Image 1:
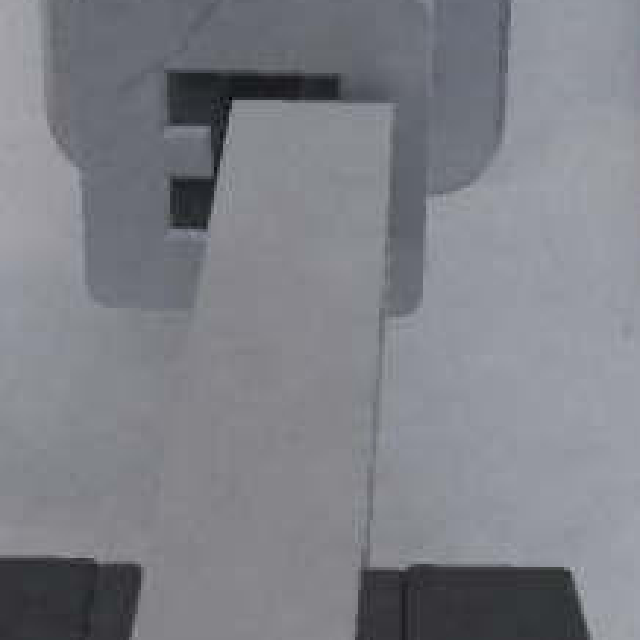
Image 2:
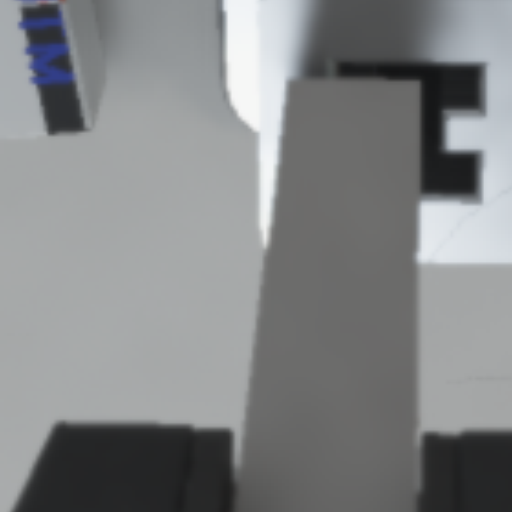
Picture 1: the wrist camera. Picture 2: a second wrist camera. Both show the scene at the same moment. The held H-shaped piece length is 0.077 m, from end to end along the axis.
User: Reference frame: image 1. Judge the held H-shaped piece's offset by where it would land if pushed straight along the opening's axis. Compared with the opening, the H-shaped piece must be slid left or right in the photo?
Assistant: Left
